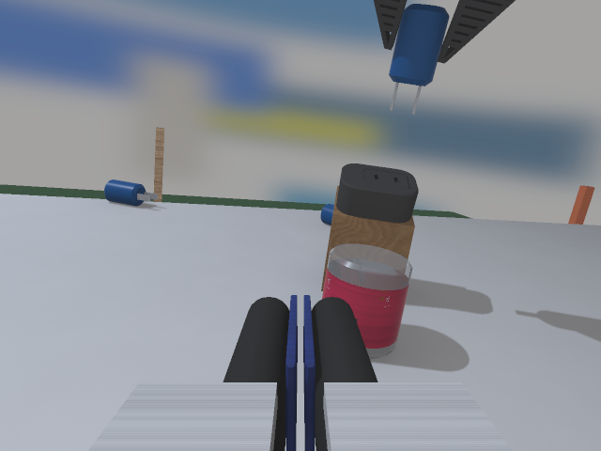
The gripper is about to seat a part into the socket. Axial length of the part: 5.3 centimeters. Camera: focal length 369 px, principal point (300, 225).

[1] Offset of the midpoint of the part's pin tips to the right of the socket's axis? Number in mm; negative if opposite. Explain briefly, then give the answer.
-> Tip at (402, 112), socket at (386, 178)
Gap along the axis ≈ 42.9 mm
Pushed straight in, it lands at (386, 179)
Its miss has a component of 0.3 px right
Scale that way ≈ 1.58 px/mm
Offset = 0.3 / 1.58 = 0.2 mm
Answer: 0.2
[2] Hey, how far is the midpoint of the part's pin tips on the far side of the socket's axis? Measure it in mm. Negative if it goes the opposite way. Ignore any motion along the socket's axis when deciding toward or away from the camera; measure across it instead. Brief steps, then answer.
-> Tip at (402, 112), socket at (386, 178)
Gap along the axis ≈ 42.9 mm
Pushed straight in, it lands at (386, 179)
Its miss has a component of 0.8 px to the near side
Scale that way ≈ 0.61 px/mm
Offset = 0.8 / 0.61 = 1.3 mm
Answer: -1.3
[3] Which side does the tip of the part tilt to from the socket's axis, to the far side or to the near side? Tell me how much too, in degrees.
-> Near side, 8°
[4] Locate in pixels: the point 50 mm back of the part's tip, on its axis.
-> (425, 14)
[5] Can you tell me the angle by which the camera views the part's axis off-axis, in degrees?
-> 84°
